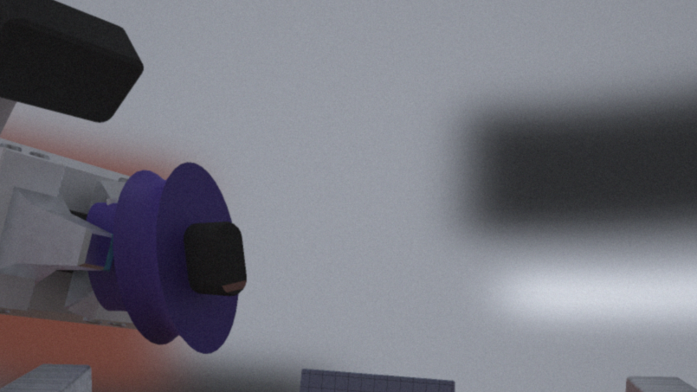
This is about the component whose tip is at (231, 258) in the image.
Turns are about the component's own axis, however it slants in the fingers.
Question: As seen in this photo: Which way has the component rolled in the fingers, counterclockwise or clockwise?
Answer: Counterclockwise

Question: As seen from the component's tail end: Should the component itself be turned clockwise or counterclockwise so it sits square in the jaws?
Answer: Counterclockwise

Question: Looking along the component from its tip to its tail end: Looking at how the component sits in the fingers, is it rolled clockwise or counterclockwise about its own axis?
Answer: Counterclockwise

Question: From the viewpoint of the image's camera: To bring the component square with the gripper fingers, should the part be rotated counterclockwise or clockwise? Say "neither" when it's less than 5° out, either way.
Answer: Clockwise
